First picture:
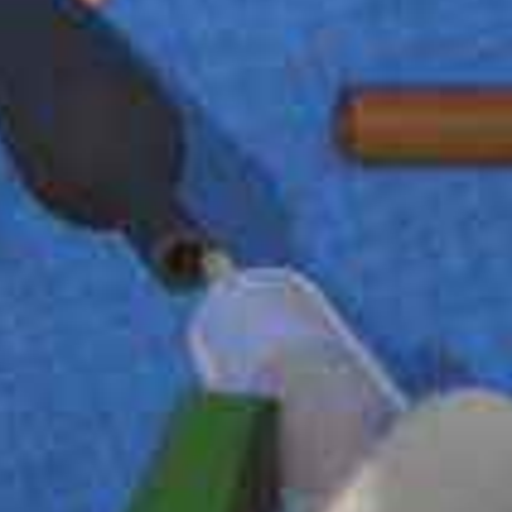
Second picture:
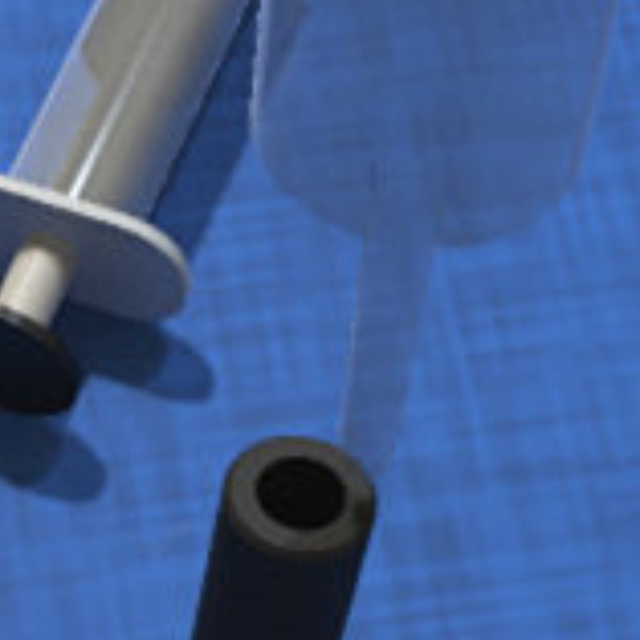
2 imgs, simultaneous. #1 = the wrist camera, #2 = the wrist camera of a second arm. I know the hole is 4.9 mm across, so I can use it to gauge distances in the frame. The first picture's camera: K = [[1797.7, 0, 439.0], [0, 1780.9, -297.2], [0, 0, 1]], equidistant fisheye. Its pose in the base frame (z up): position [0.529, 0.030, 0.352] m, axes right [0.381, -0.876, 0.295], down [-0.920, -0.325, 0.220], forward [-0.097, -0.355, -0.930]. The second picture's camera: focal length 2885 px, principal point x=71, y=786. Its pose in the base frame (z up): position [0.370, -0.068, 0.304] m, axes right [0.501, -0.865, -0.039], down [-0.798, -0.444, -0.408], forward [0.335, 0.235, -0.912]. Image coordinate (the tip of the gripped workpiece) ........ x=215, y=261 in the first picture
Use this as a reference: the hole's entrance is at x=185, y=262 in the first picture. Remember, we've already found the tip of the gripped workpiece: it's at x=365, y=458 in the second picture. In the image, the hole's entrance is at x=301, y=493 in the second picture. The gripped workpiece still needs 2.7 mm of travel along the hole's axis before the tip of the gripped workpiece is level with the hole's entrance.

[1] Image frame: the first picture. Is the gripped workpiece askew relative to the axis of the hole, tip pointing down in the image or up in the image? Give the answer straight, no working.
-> Down
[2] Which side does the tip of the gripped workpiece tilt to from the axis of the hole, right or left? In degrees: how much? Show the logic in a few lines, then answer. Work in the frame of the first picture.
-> Tip at x=215, y=261
50 mm back along its center line: x=334, y=441
If it were straight, that would be at x=370, y=454
The difference has a component of 36.2 px left
At about 10.62 px/mm, that's 36.2 / 10.62 = 3.4 mm
Its tail end leans asin(3.4 / 50) = 4° that way, so its tip points right
So: 4° right
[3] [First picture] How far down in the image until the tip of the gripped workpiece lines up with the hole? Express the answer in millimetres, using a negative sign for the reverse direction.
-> +0.8
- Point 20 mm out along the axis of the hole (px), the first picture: x=235, y=329
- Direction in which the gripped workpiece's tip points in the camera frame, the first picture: [-0.33, -0.04, 0.94]
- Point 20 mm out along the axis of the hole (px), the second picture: x=365, y=232
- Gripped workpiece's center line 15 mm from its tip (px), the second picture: x=398, y=251
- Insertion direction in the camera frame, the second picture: [-0.08, 0.52, 0.85]
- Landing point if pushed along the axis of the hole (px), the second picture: x=356, y=490
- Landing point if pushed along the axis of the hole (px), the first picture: x=208, y=253
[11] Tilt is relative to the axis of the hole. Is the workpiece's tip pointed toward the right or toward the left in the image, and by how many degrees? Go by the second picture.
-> Toward the right, 4°
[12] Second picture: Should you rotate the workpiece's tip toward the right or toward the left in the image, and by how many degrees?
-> Toward the left, 4°
